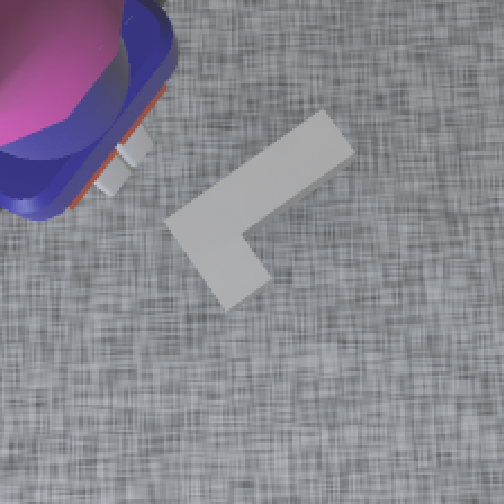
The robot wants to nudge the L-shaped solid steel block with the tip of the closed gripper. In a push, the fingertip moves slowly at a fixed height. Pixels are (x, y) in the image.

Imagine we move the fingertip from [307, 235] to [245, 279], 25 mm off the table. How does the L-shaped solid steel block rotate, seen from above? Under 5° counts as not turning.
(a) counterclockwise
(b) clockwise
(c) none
b

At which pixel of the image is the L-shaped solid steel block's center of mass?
[255, 208]

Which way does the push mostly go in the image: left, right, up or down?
left
